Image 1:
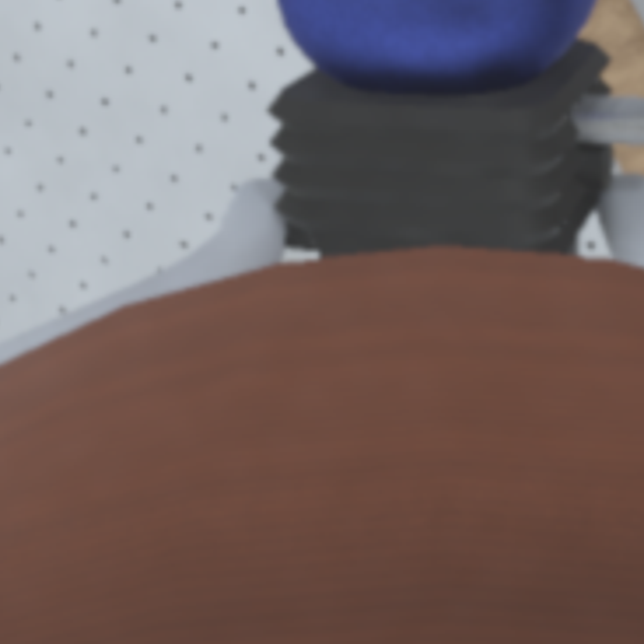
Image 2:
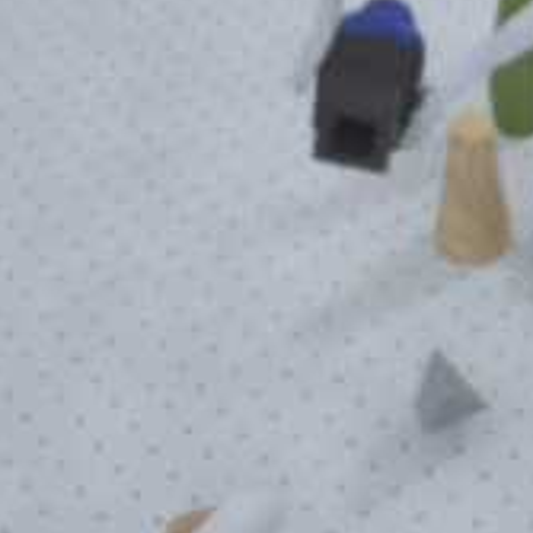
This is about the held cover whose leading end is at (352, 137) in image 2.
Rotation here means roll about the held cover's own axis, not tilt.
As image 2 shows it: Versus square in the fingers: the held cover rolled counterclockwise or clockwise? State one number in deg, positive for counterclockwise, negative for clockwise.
18
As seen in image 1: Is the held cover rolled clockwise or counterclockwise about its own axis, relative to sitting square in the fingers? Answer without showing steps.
clockwise
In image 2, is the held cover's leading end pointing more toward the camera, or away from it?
toward
